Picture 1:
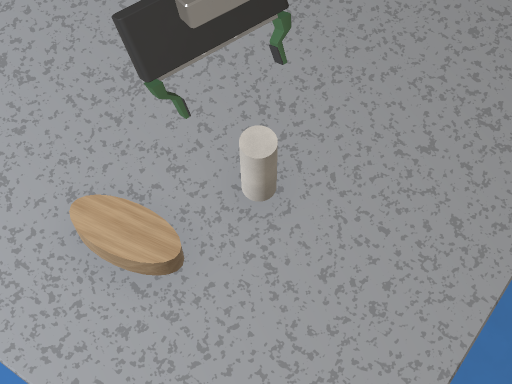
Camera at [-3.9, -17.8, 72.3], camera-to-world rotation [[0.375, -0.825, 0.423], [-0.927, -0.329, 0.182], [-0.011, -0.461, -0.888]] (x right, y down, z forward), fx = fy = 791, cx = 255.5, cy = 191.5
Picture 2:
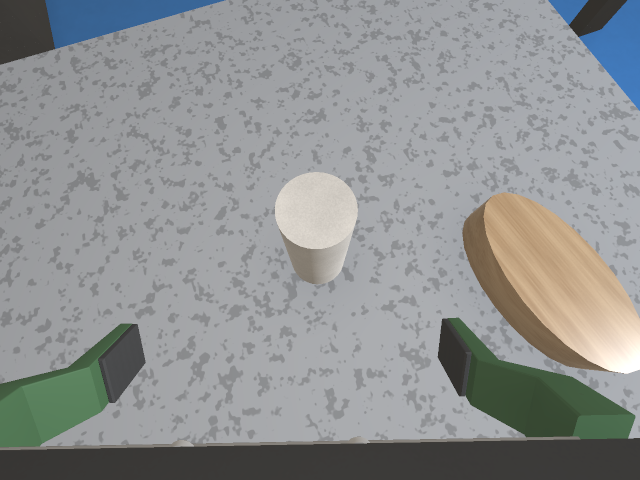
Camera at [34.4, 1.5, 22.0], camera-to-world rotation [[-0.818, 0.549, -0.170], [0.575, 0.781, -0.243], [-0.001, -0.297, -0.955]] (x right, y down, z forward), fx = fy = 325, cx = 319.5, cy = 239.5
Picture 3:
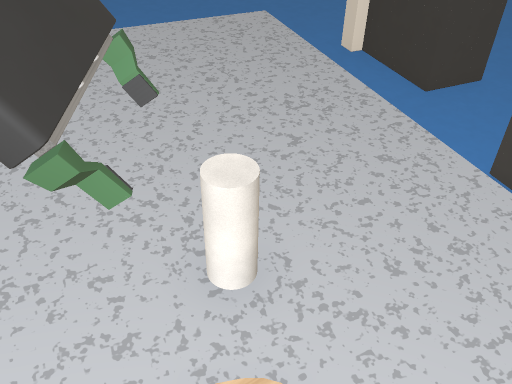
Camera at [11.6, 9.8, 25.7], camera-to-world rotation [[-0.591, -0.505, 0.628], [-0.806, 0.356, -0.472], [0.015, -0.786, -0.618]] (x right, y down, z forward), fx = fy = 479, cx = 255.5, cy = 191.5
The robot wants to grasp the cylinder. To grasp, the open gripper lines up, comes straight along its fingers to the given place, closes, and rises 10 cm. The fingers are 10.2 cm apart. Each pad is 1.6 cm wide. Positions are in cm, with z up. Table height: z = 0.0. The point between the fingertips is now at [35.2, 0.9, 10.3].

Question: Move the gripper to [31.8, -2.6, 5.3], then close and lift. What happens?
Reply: It's held firmly, and lifts cleanly.

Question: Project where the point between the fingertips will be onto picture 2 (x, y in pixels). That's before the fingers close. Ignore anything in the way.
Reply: [315, 246]
